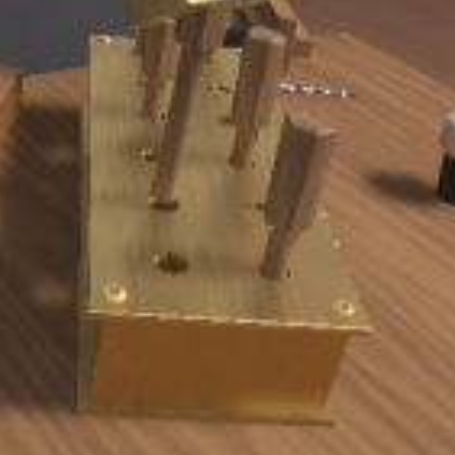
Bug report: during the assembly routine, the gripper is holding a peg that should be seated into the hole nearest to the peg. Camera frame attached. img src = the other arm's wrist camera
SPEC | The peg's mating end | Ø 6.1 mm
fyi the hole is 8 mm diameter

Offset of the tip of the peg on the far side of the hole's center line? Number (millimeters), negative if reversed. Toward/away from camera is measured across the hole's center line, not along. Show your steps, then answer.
Leading end at [162, 194], hole at [163, 203]
Gap along the axis ≈ 2.4 mm
Pushed straight in, it lands at [161, 203]
Its miss has a component of 0.3 px nearer to the camera
Scale that way ≈ 2.11 px/mm
Offset = 0.3 / 2.11 = 0.1 mm
Answer: -0.1
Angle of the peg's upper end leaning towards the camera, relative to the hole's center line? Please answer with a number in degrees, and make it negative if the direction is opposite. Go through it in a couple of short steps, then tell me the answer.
Leading end at [162, 194]
30 mm back along its center line: [187, 86]
If it were straight, that would be at [179, 81]
The difference has a component of 2.7 px nearer to the camera
At about 1.71 px/mm, that's 2.7 / 1.71 = 1.6 mm
Its upper end leans asin(1.6 / 30) = 3° that way, so its leading end points further from the camera
Answer: 3
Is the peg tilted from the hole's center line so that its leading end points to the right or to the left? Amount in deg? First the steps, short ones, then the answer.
Leading end at [162, 194]
30 mm back along its center line: [187, 86]
If it were straight, that would be at [179, 81]
The difference has a component of 7.6 px to the right
At about 4.48 px/mm, that's 7.6 / 4.48 = 1.7 mm
Its upper end leans asin(1.7 / 30) = 3° that way, so its leading end points to the left
Answer: 3 degrees left
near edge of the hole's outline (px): [162, 211]
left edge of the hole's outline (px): [147, 200]
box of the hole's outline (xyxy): [147, 194, 179, 212]
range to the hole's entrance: 20.3 cm
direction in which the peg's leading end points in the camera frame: [-0.14, 0.73, 0.67]
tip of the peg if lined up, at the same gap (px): [165, 194]
